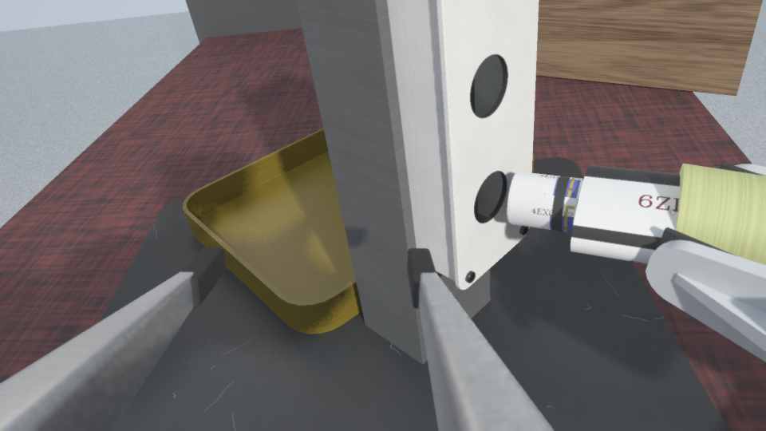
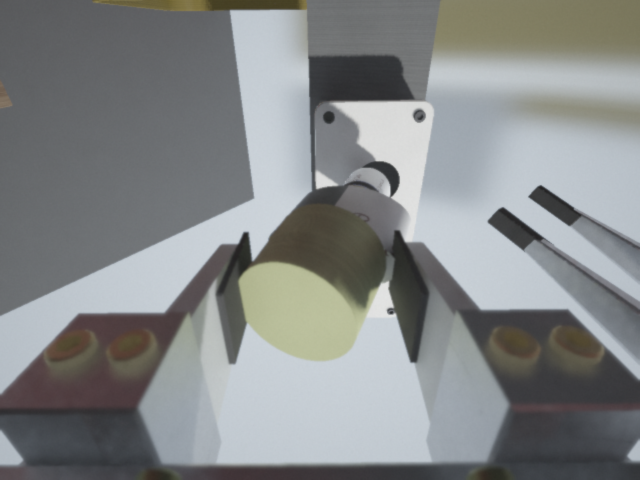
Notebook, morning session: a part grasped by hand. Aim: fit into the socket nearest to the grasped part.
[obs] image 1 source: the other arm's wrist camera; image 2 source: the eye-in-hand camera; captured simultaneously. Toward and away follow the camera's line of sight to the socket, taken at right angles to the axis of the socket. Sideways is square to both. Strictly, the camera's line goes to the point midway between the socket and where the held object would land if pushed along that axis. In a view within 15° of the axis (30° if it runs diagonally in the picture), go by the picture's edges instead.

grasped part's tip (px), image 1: (513, 197)
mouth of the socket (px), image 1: (491, 197)
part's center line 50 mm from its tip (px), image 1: (674, 218)
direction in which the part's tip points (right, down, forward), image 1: [-0.90, -0.15, 0.41]
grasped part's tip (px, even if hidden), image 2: (368, 188)
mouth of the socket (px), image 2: (377, 182)
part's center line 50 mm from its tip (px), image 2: (328, 256)
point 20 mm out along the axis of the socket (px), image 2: (384, 204)
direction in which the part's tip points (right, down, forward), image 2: [0.35, -0.52, 0.78]
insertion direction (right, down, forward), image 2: [0.00, -0.54, 0.84]
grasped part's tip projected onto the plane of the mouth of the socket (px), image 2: (366, 182)
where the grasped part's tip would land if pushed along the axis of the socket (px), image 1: (498, 192)
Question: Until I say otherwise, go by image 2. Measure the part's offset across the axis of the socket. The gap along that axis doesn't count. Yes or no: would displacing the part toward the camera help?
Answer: No
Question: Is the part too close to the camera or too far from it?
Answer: Too close
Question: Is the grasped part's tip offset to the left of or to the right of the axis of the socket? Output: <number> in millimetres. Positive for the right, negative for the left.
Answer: -4.2
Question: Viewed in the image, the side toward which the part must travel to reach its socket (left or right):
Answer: Right
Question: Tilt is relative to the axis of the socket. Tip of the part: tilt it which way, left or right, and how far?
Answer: 19° to the left
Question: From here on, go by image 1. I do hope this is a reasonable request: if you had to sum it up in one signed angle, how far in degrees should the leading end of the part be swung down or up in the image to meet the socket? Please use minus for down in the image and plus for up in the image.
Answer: +13°
